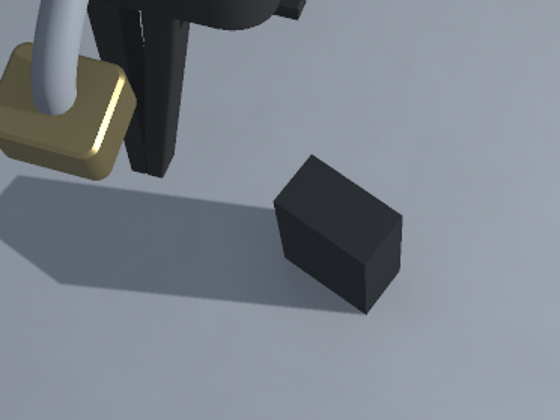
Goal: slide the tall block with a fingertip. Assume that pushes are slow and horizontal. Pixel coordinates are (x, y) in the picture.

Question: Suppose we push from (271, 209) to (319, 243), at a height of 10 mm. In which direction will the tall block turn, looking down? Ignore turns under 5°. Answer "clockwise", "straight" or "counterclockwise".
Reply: straight
